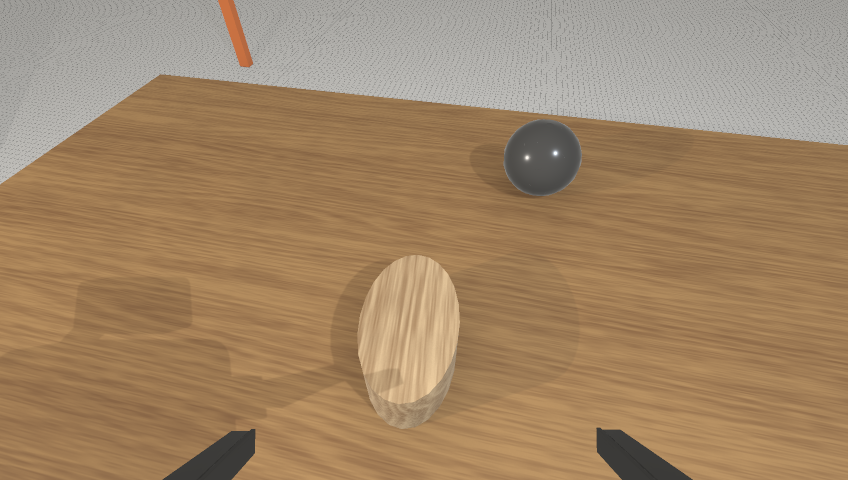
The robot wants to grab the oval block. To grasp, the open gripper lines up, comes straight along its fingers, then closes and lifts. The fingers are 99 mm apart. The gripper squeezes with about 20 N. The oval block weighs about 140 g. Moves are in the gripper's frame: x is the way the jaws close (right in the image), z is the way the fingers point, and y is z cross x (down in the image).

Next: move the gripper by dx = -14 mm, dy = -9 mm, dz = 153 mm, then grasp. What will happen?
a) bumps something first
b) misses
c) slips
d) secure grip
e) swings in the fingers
d

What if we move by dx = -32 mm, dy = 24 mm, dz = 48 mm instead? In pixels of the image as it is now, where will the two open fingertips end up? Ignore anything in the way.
(226, 448) and (469, 448)

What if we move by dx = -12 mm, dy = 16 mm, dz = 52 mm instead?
(279, 425) and (516, 424)

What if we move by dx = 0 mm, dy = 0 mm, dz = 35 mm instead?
(294, 399) and (556, 398)

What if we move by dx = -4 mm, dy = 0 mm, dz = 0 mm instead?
(242, 440) and (582, 439)

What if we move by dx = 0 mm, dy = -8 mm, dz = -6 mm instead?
(246, 421) and (605, 420)

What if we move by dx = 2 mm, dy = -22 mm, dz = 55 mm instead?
(313, 330) and (544, 329)

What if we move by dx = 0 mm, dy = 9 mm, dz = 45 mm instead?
(301, 415) and (549, 414)
